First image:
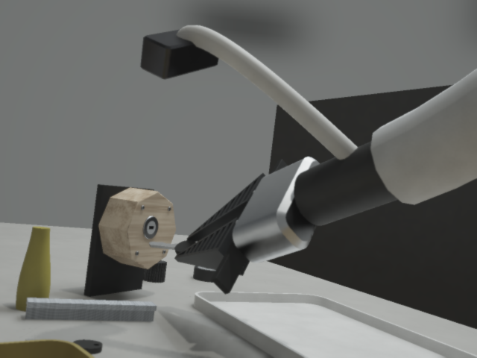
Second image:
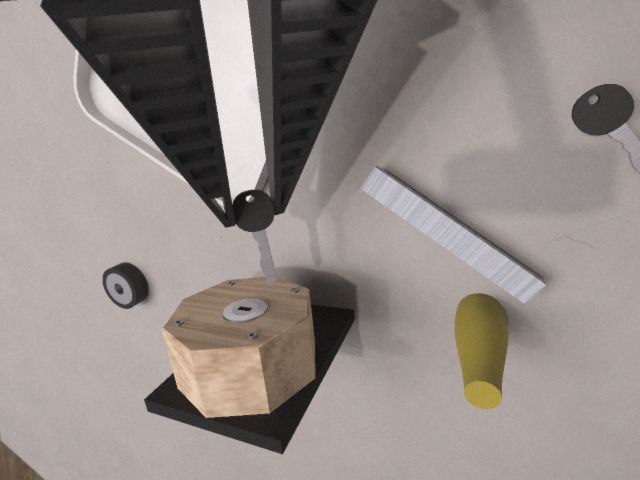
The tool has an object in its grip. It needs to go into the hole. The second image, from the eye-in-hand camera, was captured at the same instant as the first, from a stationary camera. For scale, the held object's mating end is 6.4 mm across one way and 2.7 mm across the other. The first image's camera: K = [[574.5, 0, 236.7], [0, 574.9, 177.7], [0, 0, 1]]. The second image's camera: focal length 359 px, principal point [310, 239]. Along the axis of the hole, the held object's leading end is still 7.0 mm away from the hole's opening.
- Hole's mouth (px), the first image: [151, 227]
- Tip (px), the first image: [149, 243]
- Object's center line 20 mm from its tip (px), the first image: [168, 245]
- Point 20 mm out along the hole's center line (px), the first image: [168, 230]
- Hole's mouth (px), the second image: [244, 308]
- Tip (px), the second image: [271, 284]
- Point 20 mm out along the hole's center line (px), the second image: [238, 270]
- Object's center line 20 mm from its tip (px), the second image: [262, 247]
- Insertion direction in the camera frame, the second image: [0.10, 0.94, 0.33]
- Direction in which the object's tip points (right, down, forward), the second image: [0.18, 0.92, 0.36]
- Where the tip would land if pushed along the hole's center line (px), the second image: [273, 297]
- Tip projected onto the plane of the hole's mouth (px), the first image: [143, 242]

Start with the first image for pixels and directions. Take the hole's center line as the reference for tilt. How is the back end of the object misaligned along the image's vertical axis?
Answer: Tilted up

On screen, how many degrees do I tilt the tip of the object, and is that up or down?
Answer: 4°, up

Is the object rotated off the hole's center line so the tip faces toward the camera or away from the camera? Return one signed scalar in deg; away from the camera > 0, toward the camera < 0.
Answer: -3

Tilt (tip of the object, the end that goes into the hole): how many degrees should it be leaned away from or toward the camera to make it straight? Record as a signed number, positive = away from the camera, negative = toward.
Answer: 3°

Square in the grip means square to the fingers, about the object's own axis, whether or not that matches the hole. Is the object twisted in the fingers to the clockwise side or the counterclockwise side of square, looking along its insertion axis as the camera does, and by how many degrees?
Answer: the clockwise side, 14 degrees

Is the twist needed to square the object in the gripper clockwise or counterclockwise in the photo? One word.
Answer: counterclockwise

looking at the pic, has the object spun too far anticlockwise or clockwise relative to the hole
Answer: anticlockwise

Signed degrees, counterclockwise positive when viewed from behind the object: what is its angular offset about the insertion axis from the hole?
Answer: +29

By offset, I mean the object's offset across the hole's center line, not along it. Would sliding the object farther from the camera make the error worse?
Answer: No

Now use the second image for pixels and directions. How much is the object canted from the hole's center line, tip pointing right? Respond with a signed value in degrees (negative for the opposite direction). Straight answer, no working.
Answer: 5

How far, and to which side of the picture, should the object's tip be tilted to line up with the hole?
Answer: 5° to the left
